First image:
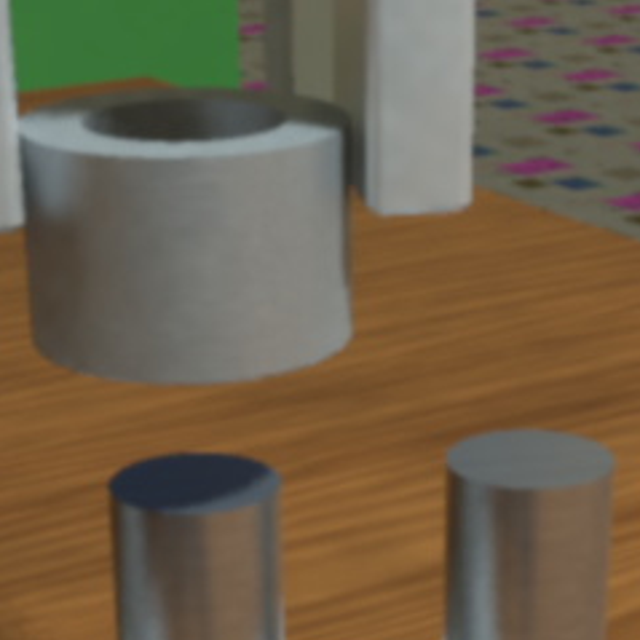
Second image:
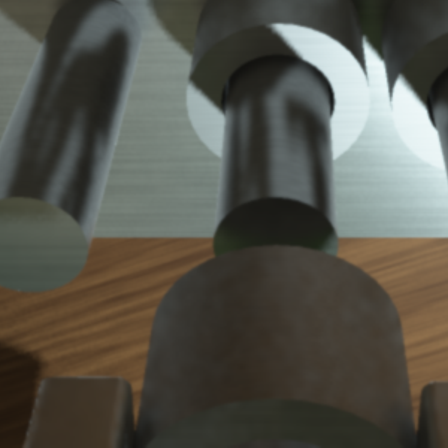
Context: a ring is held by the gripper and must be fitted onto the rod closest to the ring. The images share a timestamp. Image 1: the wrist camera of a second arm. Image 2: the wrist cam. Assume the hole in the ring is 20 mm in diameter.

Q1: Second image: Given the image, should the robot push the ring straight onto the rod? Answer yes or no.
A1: Yes. It's lined up and straight, so slide it straight on.
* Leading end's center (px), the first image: (192, 334)
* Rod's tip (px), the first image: (194, 482)
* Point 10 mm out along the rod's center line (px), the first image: (190, 390)
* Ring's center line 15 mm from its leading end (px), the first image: (186, 186)
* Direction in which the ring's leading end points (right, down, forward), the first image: [0.01, 0.89, 0.45]
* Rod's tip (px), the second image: (275, 245)
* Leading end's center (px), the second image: (277, 338)
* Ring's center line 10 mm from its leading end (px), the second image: (276, 407)
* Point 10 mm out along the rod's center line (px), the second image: (274, 301)
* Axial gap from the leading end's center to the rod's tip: 16 mm
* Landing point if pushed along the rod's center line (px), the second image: (278, 246)
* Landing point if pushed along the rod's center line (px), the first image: (198, 482)
